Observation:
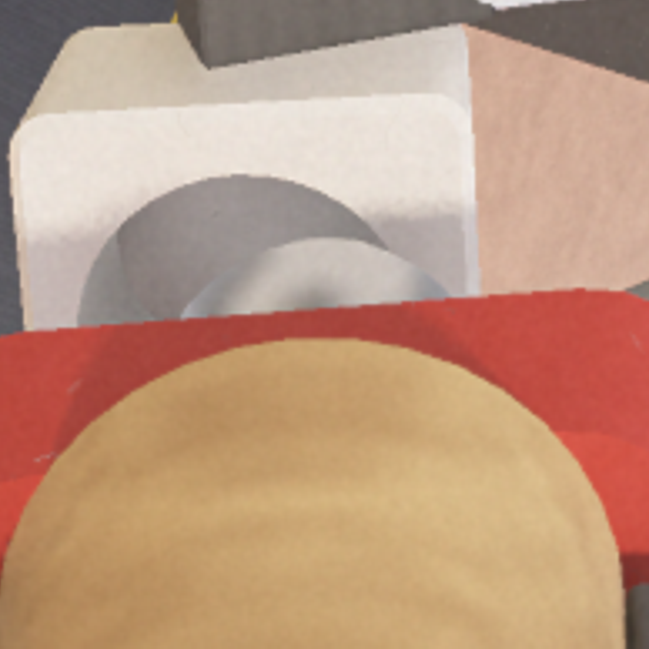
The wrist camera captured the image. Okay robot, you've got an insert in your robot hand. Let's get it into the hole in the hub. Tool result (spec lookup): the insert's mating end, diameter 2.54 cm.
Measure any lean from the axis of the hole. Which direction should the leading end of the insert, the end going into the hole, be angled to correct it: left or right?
right

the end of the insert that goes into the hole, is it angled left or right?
left

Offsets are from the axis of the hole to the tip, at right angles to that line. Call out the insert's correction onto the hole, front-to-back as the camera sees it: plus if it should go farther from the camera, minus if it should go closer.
+2.5 mm

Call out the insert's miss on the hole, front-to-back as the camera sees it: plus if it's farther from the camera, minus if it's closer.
-2.5 mm

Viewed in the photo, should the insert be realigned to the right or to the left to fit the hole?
Left

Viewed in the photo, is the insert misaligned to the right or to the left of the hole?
Right

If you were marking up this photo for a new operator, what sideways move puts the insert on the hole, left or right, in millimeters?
Left, 6.5 mm
